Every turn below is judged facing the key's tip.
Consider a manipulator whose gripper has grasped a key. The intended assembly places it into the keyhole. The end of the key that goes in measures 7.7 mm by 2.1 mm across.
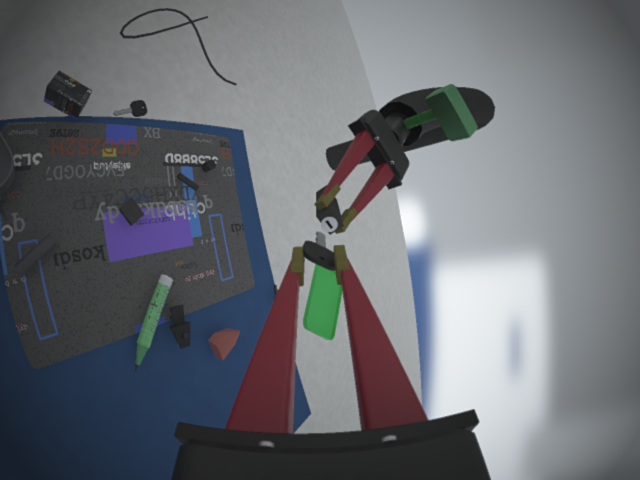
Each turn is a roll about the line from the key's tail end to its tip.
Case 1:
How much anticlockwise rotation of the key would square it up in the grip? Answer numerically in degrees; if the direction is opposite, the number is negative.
-30

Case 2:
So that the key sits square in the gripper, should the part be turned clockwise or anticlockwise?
Clockwise
